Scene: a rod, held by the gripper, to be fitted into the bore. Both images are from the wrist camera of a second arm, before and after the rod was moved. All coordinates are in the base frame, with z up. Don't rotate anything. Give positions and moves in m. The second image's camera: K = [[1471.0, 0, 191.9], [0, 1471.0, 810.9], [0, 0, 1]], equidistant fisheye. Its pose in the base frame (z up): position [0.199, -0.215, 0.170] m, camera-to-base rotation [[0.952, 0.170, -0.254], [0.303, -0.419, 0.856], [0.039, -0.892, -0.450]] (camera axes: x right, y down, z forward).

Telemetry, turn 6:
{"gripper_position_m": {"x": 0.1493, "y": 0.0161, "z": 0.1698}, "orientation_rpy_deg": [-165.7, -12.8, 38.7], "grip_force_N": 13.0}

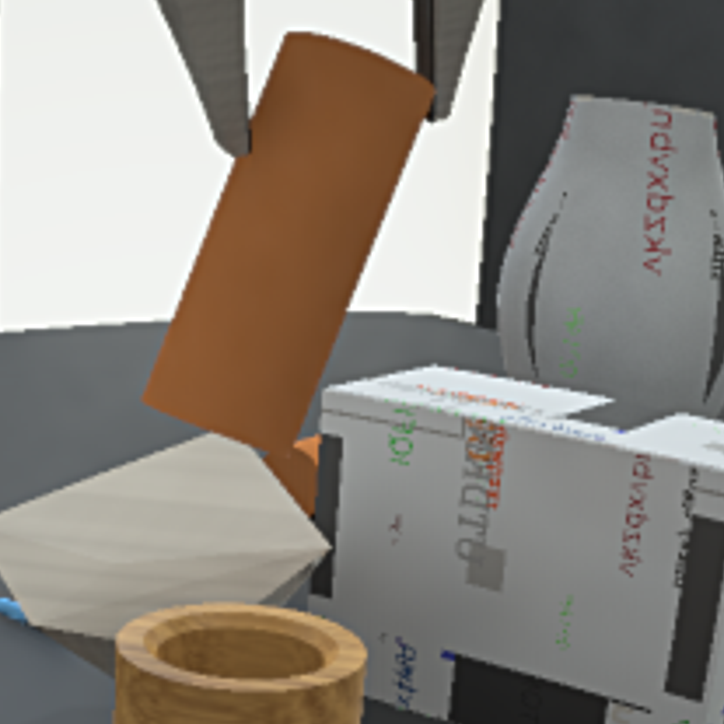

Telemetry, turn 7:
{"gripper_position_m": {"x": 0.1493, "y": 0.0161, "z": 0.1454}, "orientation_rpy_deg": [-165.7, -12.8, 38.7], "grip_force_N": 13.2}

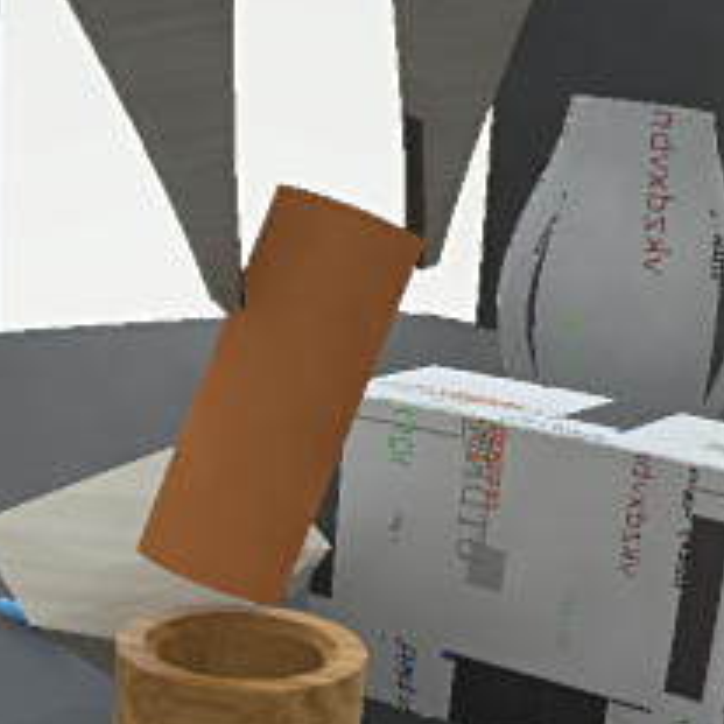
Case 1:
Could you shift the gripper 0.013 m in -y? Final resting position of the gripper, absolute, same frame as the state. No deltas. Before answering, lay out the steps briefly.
Now at {"x": 0.1493, "y": 0.0161, "z": 0.1454}
Move by {"x": 0.0000, "y": -0.0130, "z": 0.0000}
x: 0.1493 + 0.0000 = 0.1493
y: 0.0161 - 0.0130 = 0.0031
z: 0.1454 + 0.0000 = 0.1454
Answer: {"x": 0.1493, "y": 0.0031, "z": 0.1454}
